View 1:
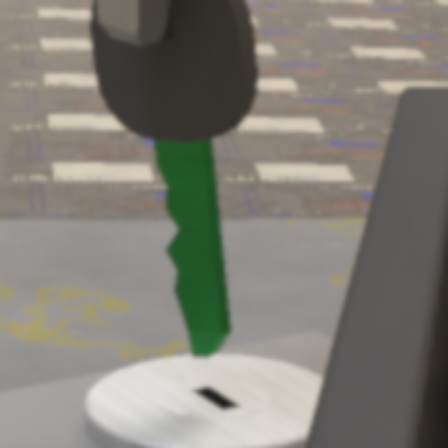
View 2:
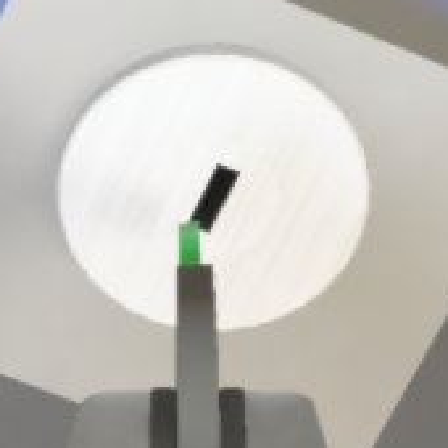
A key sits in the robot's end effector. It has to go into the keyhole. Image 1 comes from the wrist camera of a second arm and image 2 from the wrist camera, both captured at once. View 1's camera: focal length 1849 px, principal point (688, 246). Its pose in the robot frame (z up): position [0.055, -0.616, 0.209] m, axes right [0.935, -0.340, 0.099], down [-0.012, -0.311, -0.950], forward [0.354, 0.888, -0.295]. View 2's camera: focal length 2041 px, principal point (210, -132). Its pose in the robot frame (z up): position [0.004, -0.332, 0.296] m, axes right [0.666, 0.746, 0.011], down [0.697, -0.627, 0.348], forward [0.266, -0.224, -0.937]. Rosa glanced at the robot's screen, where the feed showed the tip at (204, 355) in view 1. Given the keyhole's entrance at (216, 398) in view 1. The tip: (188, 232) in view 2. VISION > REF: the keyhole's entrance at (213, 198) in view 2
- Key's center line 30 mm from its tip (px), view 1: (179, 113)
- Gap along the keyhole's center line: 6.6 mm
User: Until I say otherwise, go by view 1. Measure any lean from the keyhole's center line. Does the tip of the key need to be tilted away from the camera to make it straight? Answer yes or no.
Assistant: yes
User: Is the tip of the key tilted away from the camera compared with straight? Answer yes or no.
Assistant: no
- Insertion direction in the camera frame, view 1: [-0.10, 0.95, 0.30]
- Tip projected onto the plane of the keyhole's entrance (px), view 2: (188, 198)
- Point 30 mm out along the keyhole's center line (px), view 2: (217, 374)
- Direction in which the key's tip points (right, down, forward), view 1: [0.04, 0.97, 0.23]
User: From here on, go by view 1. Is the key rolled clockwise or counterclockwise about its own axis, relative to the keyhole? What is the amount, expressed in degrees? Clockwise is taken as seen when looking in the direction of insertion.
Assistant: Counterclockwise, 24.3°
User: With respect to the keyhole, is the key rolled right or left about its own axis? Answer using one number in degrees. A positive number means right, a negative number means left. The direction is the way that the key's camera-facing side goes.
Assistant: +24.3
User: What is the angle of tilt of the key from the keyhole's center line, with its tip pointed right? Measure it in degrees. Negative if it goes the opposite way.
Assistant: +6.8
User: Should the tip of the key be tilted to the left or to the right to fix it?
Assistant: The tip should be tilted to the left.
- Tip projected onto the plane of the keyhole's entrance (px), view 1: (203, 404)
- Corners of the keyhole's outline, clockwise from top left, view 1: (190, 390), (209, 386), (241, 406), (222, 411)
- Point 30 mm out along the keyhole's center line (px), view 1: (221, 167)
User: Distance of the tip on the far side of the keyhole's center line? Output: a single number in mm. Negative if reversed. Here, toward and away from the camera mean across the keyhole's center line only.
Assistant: -2.0
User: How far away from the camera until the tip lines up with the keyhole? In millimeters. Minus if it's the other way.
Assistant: +2.0
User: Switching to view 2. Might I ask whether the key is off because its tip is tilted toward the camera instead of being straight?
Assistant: No
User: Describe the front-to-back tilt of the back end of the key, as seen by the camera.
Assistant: Leaning toward the camera
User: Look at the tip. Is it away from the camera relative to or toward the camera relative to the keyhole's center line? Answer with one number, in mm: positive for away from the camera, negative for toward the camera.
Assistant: 0.0
